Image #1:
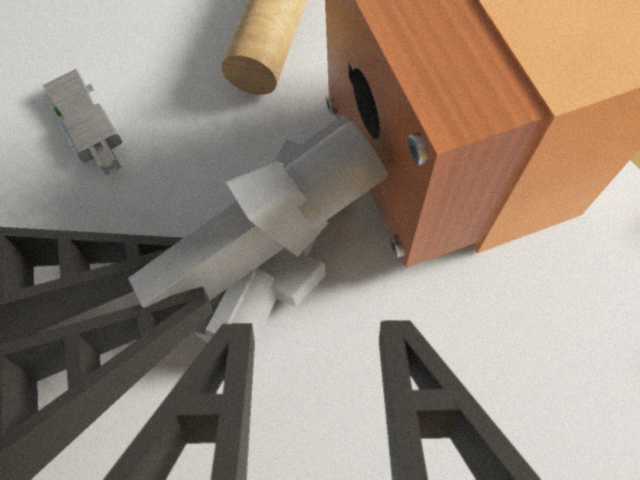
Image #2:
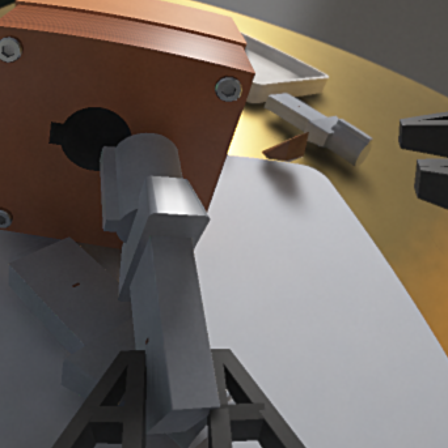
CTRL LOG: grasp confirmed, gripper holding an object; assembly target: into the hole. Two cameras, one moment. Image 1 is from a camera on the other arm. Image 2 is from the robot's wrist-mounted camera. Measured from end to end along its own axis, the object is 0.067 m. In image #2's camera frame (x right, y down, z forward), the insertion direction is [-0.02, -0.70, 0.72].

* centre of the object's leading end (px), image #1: (369, 148)
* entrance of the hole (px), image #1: (365, 104)
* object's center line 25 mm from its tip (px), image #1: (289, 205)
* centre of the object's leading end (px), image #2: (144, 155)
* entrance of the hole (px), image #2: (95, 140)
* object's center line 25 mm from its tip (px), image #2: (154, 235)
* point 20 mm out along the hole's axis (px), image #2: (85, 180)
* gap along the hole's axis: 4 mm
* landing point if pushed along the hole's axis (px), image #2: (145, 147)
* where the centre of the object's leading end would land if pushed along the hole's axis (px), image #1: (385, 143)

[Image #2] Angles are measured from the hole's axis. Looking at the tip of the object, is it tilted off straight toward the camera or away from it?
Toward

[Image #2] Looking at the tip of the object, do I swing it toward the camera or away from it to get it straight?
Away

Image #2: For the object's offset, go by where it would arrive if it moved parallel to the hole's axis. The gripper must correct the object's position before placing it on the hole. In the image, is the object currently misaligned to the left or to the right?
To the right

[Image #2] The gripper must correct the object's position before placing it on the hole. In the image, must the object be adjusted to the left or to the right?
To the left

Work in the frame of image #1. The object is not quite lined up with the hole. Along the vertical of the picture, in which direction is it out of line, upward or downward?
Downward

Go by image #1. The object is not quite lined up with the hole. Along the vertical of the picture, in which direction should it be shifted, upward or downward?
Upward

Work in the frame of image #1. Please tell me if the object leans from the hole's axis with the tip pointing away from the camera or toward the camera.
toward

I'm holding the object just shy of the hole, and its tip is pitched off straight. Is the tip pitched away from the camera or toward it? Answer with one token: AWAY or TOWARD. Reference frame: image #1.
TOWARD
